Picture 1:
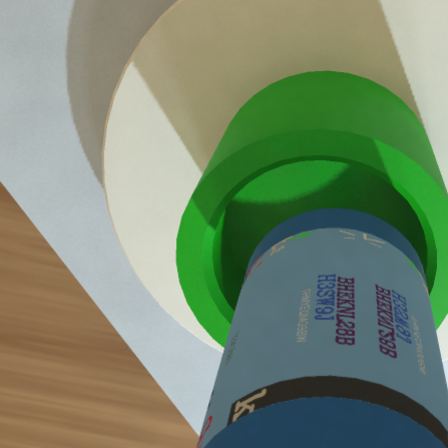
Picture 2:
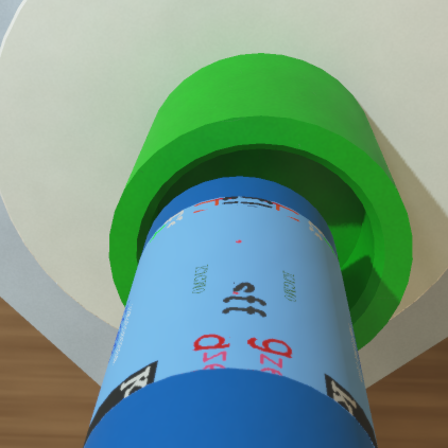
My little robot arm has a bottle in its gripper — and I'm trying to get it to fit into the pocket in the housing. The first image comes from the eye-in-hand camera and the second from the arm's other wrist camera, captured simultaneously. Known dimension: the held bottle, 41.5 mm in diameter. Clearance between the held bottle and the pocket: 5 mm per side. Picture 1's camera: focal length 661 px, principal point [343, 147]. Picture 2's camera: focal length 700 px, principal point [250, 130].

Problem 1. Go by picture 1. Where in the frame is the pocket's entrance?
[319, 264]

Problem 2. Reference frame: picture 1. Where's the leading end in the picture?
[335, 285]

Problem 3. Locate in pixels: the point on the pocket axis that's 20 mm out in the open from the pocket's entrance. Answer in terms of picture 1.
[316, 314]

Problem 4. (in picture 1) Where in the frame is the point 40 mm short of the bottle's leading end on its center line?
[330, 409]

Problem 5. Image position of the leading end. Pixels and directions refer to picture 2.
[240, 259]

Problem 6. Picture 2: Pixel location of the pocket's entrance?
[260, 258]

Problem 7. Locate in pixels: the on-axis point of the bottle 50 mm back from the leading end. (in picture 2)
[232, 433]

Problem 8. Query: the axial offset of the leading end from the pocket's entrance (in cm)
0.42 cm

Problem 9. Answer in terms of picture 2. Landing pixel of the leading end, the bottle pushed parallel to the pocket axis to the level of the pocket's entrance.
[240, 250]

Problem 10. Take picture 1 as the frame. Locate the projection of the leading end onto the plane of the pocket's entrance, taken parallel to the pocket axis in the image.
[335, 275]

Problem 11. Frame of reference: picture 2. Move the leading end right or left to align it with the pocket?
right

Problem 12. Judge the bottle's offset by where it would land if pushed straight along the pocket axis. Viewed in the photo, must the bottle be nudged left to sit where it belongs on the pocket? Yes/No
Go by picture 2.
No

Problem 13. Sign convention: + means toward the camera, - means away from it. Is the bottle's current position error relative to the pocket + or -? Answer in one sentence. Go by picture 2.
The error is +.

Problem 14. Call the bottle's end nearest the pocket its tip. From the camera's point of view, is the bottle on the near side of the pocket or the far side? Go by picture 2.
The near side.

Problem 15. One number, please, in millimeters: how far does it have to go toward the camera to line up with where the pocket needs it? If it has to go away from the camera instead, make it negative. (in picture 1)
+2.8 mm

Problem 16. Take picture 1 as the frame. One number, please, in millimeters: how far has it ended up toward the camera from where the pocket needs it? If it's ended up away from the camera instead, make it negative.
-2.8 mm
